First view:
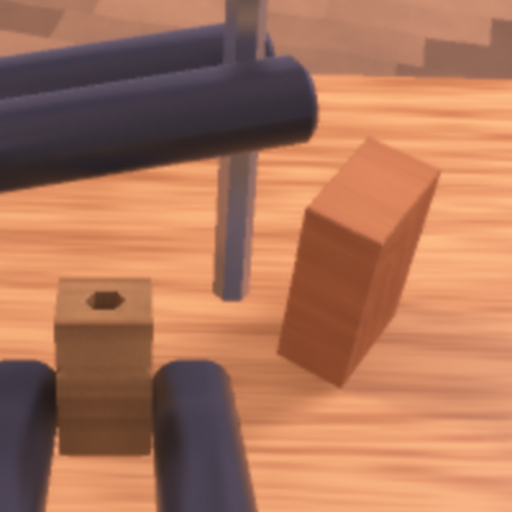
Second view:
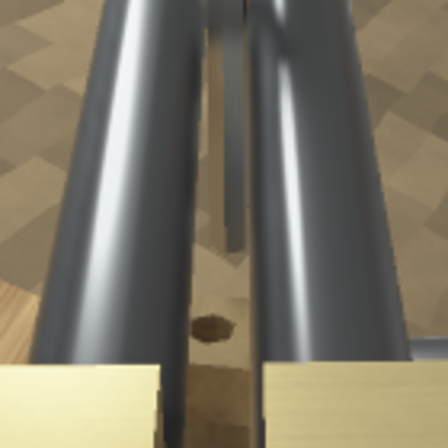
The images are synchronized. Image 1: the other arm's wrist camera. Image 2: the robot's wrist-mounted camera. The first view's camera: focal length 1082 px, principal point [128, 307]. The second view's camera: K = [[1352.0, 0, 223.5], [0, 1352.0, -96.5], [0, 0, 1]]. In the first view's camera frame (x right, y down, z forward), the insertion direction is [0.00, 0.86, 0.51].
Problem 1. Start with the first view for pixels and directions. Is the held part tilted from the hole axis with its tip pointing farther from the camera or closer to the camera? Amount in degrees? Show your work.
If it were straight, the held part would be seen about 60° from end-on
It's seen about 60° from end-on
Its tail end leans 60 - 60 = 0°
So: 0°

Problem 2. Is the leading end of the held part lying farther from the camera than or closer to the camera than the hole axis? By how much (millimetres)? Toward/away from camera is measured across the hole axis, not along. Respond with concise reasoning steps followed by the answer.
The first view: tip at [230, 295], hole at [104, 300]
The second view: tip at [229, 246], hole at [210, 328]
Let g be the gap along the axis, d the offset away from the first view's camera, and s the offset to the right in the first view
s ≈ 17.8 mm
In the first view it looks 0.5 mm out along the axis: 0.87 g + 0.5 d - 0.03 s = 0.5
In the second view it looks 2.4 mm across the axis (right is positive): -0.97 d + 0.24 s = 2.4
Solving: g = 0.1 mm, d = 1.9 mm
So: 1.9 mm farther

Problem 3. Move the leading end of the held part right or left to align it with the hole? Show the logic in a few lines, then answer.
Tip at [230, 295], hole at [104, 300]
Gap along the axis ≈ 0.1 mm
Pushed straight in, it lands at [230, 296]
Its miss has a component of 126.3 px right
Scale that way ≈ 7.11 px/mm
Offset = 126.3 / 7.11 = 17.8 mm
So: Left

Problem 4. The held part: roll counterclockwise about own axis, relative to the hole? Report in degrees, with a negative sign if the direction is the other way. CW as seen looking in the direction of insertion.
-1
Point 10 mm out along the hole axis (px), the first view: [103, 236]
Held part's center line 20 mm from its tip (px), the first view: [238, 163]
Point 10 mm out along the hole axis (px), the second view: [209, 249]
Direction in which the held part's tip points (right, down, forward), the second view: [0.01, 0.96, 0.27]
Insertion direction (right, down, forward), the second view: [0.01, 0.96, 0.27]
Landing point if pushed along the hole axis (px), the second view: [229, 247]

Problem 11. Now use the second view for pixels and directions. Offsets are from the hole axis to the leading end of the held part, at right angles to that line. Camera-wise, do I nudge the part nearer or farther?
nearer

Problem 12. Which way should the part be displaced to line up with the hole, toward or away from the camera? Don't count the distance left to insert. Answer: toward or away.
toward
